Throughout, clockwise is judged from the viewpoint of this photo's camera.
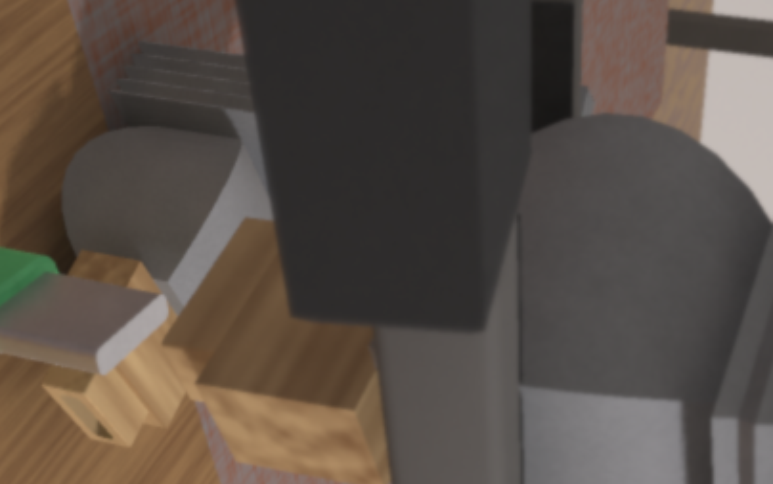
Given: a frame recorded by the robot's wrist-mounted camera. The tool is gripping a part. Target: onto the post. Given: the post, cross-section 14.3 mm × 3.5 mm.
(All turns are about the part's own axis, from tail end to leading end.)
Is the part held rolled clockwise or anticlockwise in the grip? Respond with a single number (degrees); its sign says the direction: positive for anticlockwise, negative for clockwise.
+10
